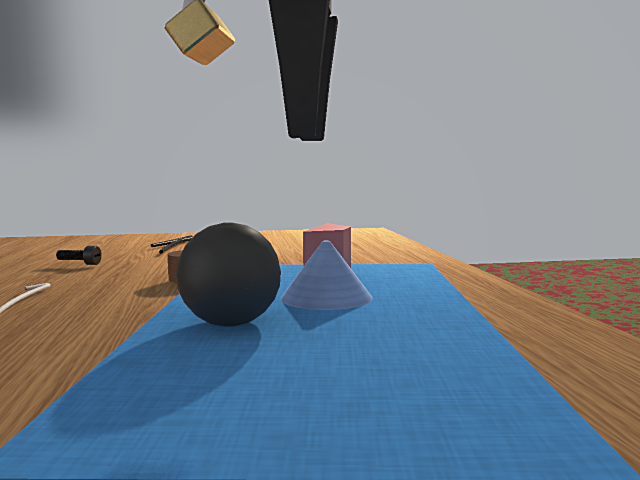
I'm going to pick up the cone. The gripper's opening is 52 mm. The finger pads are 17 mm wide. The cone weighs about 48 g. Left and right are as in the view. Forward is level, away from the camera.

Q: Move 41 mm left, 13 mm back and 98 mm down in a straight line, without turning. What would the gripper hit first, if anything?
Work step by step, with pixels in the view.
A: Path of the gripper's tip: (307, 139) to (250, 279)
Height above the table: 114 mm to 16 mm
After 79 mm, a finger hits the ball at (243, 248).
Answer: The ball
